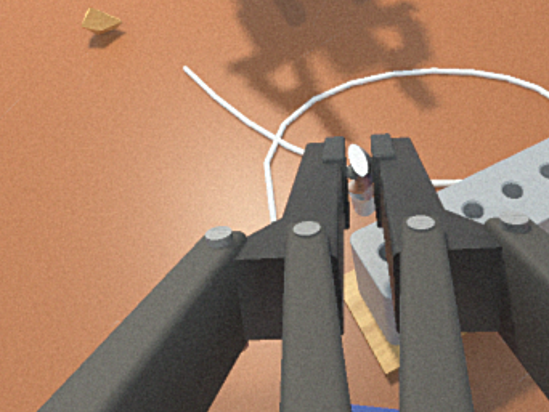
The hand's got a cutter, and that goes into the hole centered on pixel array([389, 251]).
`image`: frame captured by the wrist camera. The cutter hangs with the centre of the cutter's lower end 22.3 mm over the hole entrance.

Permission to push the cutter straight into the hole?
No. Tilt the cutter's top 29° away from the camera, pivoting on its bottom. Move the cutter 7 mm right and 5 mm towards the camera. Then push it straight in.
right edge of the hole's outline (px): (400, 250)
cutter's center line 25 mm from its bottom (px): (362, 192)
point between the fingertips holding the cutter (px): (359, 169)
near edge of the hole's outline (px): (390, 261)
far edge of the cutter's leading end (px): (363, 196)
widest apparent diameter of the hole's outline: 22 px
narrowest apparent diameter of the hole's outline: 19 px
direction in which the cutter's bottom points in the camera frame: [0.10, 0.31, 0.95]
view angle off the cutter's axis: 9°
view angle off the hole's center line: 33°
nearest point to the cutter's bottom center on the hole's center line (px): (386, 214)
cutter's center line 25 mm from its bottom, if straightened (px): (358, 156)
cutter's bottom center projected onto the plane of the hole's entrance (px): (369, 242)
